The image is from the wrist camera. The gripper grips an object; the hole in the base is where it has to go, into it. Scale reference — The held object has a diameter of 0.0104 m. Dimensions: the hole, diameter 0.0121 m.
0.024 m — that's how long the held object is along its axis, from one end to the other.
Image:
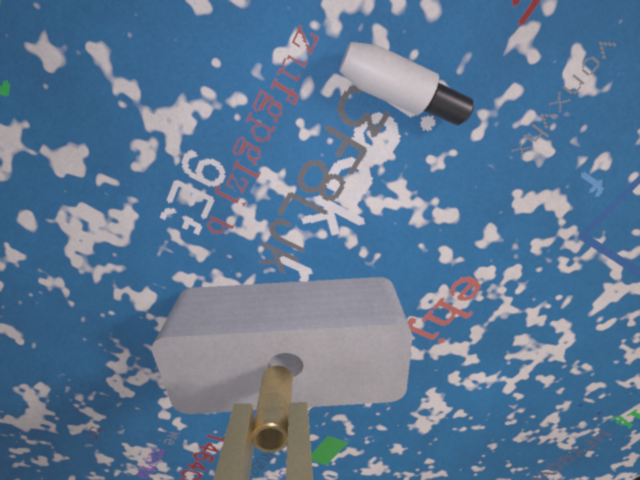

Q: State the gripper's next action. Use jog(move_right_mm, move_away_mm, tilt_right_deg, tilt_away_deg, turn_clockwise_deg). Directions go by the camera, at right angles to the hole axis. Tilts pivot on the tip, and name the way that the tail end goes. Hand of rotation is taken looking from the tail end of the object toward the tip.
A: jog(2.4, -3.4, 1, 9, 0)

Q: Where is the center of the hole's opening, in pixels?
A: (285, 365)

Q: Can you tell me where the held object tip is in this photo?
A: (277, 378)

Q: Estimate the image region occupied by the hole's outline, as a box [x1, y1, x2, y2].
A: [267, 352, 303, 378]

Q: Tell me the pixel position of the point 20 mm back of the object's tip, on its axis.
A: (271, 427)

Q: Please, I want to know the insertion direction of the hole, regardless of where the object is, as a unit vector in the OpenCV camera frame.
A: [-0.03, -0.46, 0.89]

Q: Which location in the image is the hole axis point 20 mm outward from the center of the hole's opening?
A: (281, 420)

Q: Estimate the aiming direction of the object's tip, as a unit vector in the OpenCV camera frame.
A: [-0.03, -0.32, 0.95]

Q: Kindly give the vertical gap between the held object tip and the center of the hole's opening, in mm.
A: 2.4 mm

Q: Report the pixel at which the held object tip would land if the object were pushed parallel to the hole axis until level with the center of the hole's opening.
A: (278, 372)
